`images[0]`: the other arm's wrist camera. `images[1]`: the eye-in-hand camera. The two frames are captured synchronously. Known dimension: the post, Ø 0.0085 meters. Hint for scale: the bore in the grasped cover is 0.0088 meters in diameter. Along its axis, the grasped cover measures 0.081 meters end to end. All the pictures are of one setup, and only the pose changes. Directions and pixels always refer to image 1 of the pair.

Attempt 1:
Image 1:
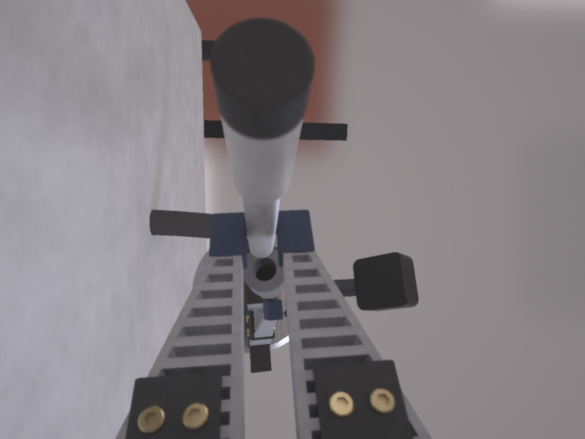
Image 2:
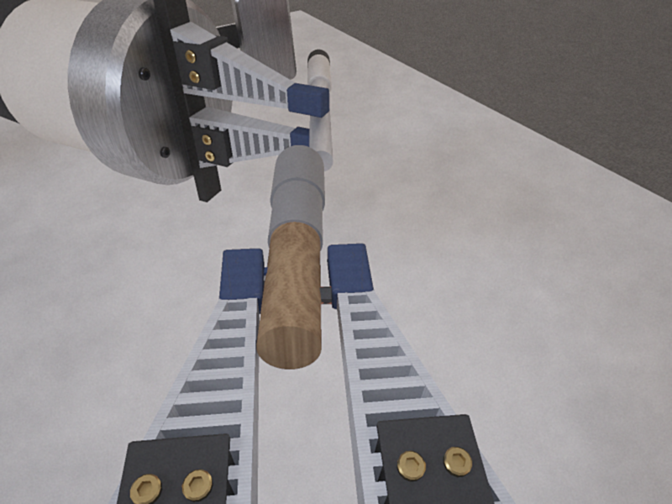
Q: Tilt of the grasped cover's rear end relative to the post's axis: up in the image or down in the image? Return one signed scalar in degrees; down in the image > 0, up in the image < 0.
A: 0
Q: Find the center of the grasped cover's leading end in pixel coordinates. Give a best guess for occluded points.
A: (264, 269)
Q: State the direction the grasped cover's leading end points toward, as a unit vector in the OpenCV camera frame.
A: [0.02, -0.25, -0.97]

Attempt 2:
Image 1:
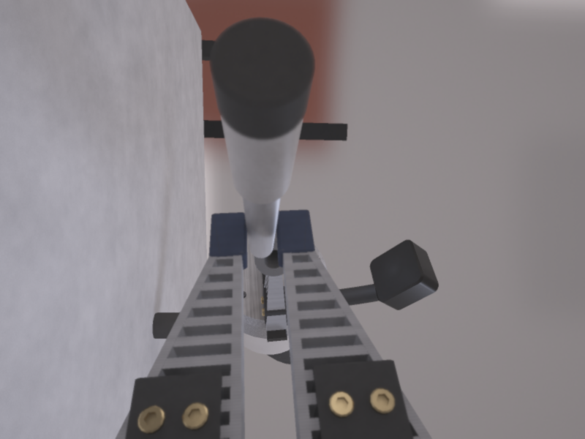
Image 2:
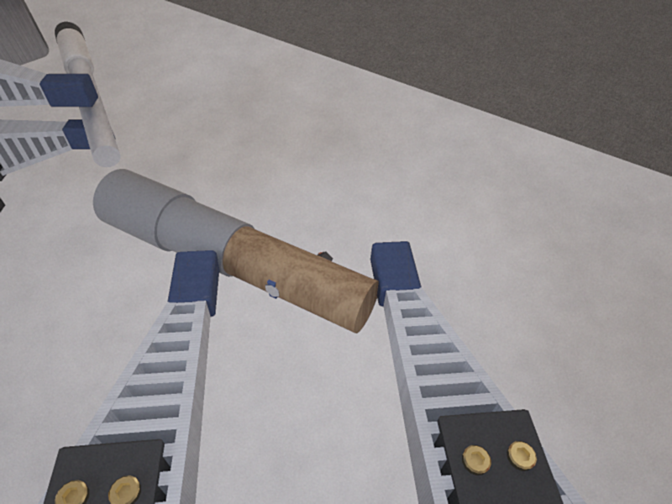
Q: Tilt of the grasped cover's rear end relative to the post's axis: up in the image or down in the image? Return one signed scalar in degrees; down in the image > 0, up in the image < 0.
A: -34
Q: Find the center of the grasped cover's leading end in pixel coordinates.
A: (273, 259)
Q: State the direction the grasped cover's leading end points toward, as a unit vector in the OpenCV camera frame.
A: [0.10, 0.33, -0.94]

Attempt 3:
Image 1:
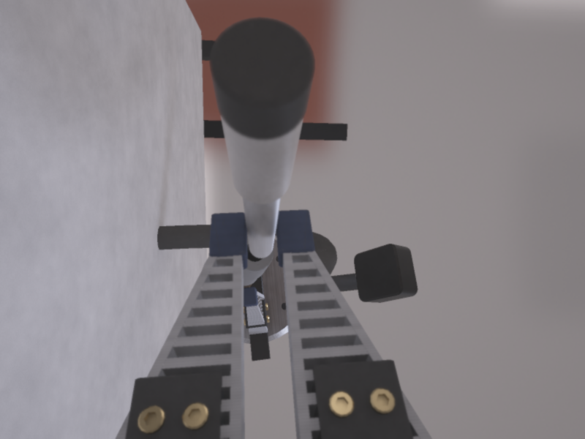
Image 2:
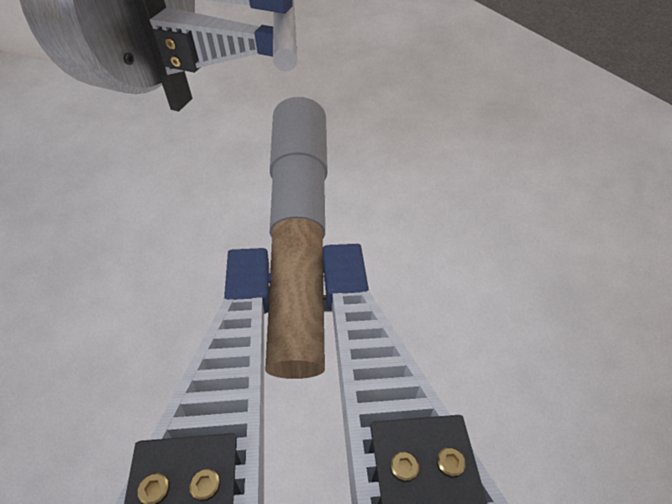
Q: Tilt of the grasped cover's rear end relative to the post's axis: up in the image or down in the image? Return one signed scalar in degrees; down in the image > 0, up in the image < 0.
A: 4
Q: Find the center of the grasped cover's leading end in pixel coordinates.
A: (254, 251)
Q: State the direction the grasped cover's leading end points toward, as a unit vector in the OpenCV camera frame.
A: [0.21, -0.31, -0.93]

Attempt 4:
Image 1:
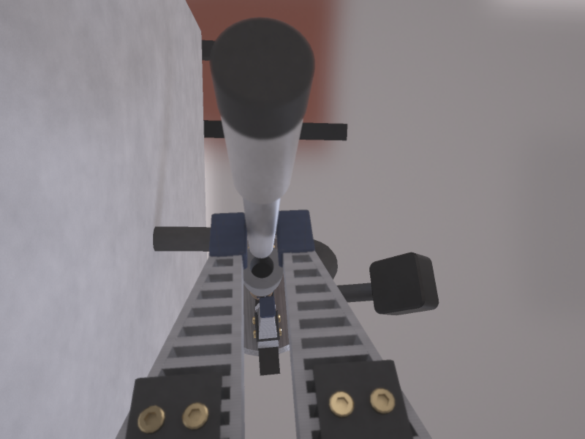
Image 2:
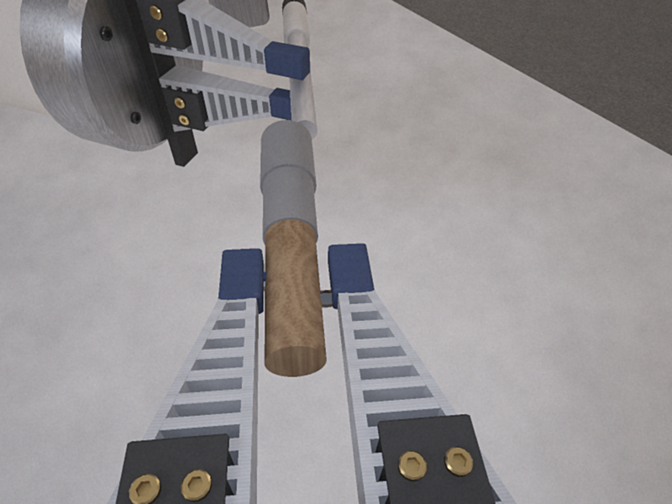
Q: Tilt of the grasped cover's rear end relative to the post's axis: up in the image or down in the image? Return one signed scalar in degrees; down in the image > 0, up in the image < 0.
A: 0
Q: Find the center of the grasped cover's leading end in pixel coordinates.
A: (261, 266)
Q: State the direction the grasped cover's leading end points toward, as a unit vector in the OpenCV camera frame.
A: [0.08, -0.25, -0.96]

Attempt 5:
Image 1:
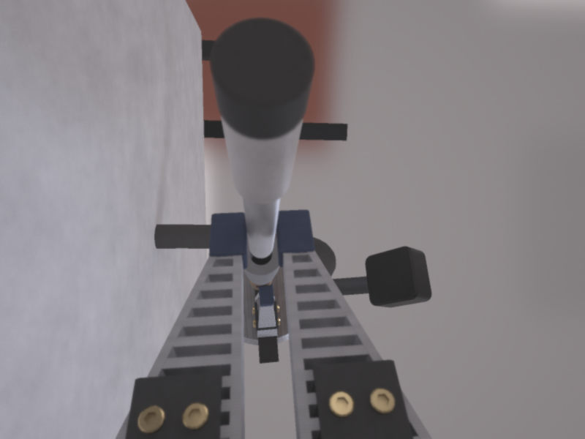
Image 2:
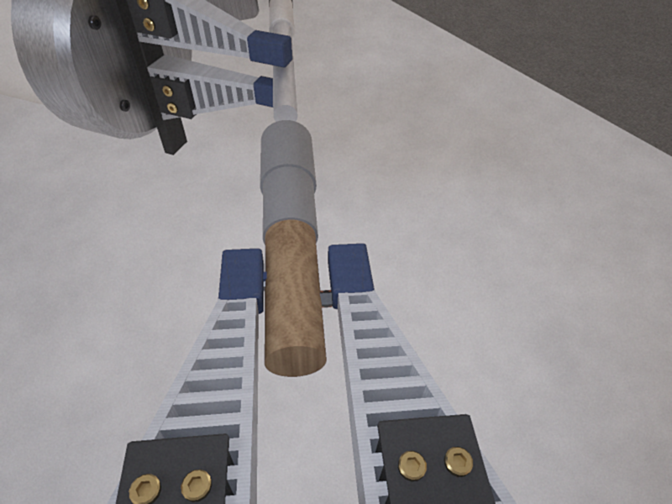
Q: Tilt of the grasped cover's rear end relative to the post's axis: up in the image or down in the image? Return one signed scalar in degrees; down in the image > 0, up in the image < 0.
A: 0
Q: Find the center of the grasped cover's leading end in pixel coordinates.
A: (261, 254)
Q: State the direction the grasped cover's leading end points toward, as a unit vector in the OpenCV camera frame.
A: [0.08, -0.25, -0.96]

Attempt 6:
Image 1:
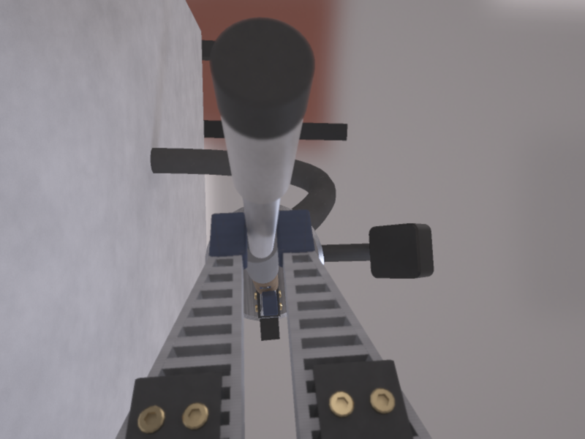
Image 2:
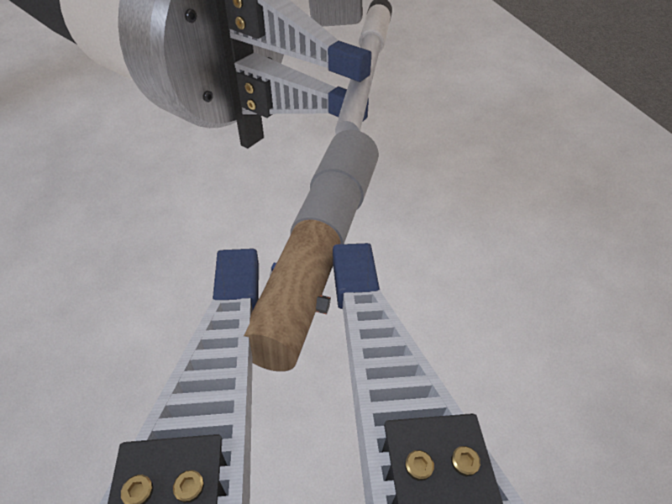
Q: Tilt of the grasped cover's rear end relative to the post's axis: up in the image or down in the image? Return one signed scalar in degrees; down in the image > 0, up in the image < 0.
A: 5
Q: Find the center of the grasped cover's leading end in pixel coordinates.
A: (256, 241)
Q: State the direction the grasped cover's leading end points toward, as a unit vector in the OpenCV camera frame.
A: [0.02, -0.34, -0.94]
